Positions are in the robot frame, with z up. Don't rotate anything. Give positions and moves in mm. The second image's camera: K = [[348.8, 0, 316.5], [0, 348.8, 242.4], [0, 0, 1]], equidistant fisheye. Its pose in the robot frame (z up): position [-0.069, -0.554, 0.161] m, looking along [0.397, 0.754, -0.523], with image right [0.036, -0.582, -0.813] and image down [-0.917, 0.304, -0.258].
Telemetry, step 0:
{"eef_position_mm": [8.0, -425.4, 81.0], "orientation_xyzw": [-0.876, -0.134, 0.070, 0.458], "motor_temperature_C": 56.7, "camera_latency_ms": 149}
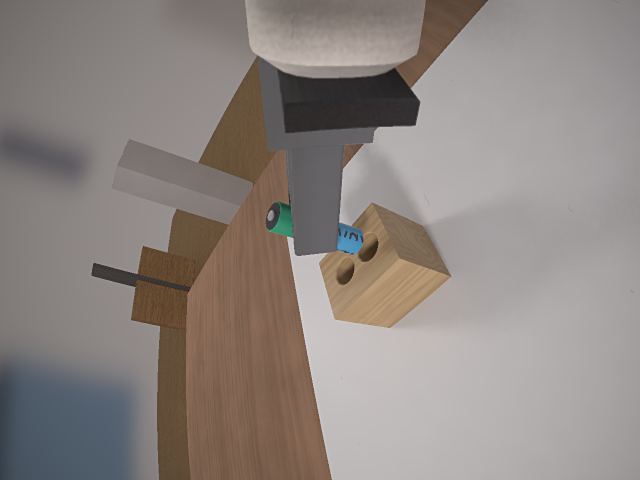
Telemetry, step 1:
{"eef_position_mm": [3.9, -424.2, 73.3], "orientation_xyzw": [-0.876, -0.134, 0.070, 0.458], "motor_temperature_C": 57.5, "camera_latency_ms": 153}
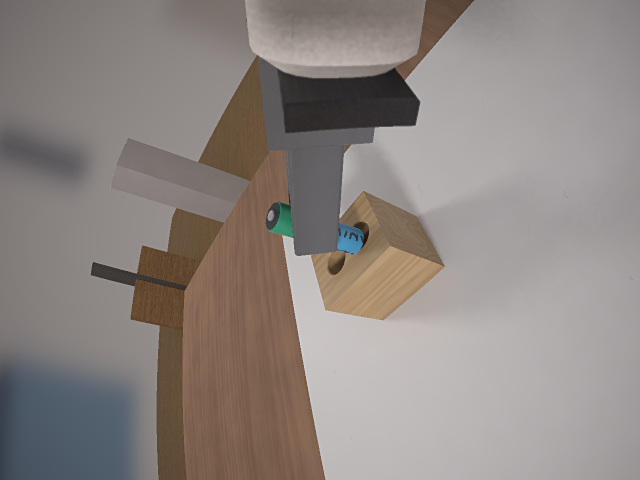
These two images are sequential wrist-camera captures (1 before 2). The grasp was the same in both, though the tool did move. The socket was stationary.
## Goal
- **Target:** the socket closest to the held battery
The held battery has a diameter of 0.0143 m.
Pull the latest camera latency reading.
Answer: 153 ms

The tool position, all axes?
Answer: [3.9, -424.2, 73.3]
